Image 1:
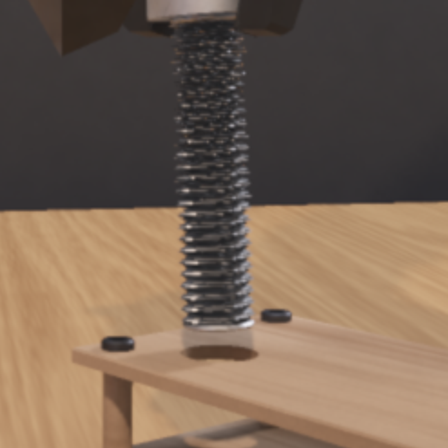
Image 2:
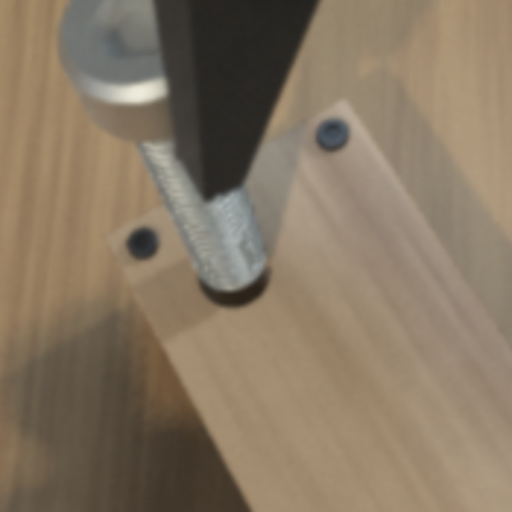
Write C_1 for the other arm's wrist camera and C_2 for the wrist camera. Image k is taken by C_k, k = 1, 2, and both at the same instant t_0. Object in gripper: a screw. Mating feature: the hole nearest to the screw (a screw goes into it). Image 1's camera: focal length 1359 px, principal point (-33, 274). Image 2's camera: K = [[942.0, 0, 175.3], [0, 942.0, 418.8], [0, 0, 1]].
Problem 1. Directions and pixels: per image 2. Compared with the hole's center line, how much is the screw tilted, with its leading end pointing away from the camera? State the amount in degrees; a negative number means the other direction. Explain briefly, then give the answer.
Leading end at (230, 258)
50 mm back along its center line: (157, 71)
If it were straight, that would be at (172, 92)
The difference has a component of 26.3 px away from the camera
At about 7.79 px/mm, that's 26.3 / 7.79 = 3.4 mm
Its back end leans asin(3.4 / 50) = 4° that way, so its leading end points toward the camera
=> -4
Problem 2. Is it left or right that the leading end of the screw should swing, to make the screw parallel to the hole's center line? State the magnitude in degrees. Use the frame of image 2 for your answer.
1° left
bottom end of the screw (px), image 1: (218, 326)
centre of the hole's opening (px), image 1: (219, 353)
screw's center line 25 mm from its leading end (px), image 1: (212, 173)
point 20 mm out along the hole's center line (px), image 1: (221, 232)
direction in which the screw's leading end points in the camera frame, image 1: [0.06, 0.99, 0.12]
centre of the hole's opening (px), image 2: (234, 272)
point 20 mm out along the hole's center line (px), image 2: (216, 224)
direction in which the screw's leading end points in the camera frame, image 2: [0.22, 0.26, 0.94]
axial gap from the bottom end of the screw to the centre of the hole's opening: 4.3 mm
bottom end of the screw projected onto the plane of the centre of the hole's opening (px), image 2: (233, 267)
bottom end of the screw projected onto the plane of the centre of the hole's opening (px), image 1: (217, 352)
